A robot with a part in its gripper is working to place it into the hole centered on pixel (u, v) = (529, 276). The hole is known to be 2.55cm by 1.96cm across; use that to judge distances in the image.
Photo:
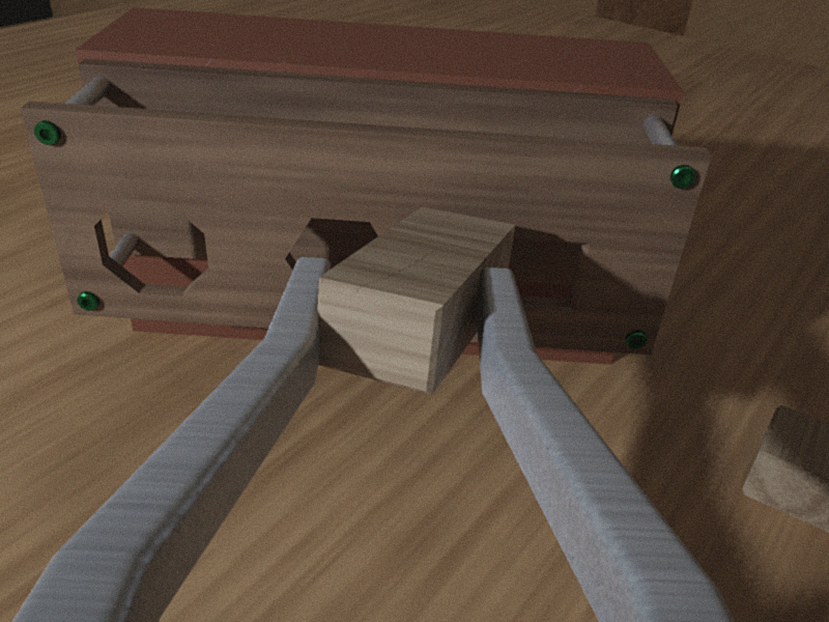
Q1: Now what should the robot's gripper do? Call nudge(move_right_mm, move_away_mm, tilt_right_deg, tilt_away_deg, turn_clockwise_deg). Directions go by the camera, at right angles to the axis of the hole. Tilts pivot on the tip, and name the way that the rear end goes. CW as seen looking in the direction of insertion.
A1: nudge(15.8, 14.6, 15, 16, 0)
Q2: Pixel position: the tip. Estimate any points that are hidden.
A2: (464, 249)
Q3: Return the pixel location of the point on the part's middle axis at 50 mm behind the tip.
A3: (390, 321)
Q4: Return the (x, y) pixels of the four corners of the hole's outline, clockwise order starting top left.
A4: (485, 240), (584, 247), (570, 309), (477, 303)
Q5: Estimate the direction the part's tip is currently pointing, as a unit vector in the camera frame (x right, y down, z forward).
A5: [0.33, -0.35, 0.87]
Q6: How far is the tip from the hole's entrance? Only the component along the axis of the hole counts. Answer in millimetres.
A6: 7.9 mm
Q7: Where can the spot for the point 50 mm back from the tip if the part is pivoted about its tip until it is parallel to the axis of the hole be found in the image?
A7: (466, 381)
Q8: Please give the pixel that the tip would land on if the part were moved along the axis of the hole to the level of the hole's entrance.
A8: (464, 233)
